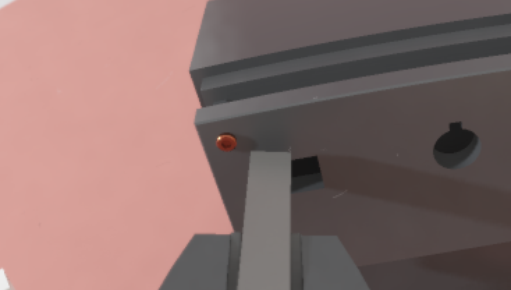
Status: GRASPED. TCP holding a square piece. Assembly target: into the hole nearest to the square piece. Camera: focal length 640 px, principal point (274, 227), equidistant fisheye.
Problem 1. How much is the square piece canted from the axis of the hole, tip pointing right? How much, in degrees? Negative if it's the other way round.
0.7
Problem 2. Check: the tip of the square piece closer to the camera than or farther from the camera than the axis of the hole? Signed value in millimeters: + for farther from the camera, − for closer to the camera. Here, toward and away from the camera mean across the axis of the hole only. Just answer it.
-4.9
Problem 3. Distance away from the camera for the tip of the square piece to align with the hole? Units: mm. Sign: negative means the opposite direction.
4.9
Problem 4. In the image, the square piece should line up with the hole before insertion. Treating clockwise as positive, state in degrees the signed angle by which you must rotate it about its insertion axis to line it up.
-14.3°
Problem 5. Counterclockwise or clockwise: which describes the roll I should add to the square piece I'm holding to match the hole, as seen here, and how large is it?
Counterclockwise, 14.3°.
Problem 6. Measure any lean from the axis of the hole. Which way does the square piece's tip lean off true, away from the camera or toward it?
Away
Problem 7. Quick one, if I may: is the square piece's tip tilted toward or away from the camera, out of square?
Away
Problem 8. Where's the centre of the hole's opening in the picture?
(300, 175)
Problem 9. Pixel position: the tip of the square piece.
(270, 168)
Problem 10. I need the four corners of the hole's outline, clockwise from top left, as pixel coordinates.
(275, 162), (317, 155), (324, 188), (284, 195)
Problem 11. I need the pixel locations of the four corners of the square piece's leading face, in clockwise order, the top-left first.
(250, 151), (290, 152), (289, 185), (250, 183)
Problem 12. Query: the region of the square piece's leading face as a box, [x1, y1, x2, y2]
[250, 151, 290, 185]
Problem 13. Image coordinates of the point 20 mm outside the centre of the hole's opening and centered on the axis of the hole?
(302, 240)
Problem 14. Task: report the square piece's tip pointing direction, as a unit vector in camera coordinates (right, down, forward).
[0.02, -0.63, 0.77]
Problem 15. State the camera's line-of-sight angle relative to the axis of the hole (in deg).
37.8°
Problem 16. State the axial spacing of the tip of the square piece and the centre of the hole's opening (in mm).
3.9 mm
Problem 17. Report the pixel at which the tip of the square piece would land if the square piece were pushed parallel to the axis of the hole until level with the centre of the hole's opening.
(270, 157)
